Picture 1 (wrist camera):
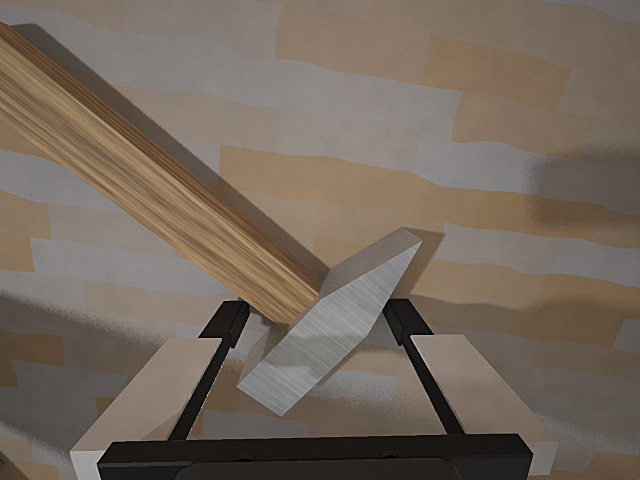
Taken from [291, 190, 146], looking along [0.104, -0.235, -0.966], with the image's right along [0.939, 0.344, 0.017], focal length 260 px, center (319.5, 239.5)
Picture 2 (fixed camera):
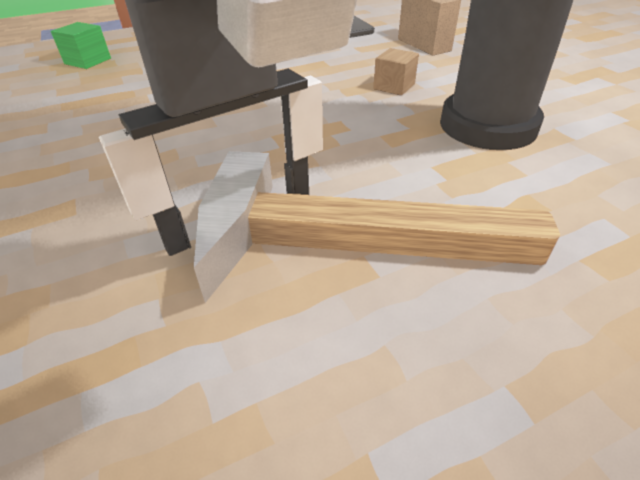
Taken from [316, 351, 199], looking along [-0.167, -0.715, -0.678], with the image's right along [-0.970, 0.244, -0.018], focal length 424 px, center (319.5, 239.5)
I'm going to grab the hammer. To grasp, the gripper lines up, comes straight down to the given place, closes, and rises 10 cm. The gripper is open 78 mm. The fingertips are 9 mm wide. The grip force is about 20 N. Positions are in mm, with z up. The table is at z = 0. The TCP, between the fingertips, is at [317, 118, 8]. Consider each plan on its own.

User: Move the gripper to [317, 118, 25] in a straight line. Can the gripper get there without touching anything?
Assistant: Yes

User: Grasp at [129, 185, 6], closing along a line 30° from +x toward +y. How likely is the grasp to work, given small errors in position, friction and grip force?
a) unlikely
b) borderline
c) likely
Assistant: a

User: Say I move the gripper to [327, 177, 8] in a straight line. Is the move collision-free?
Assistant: No
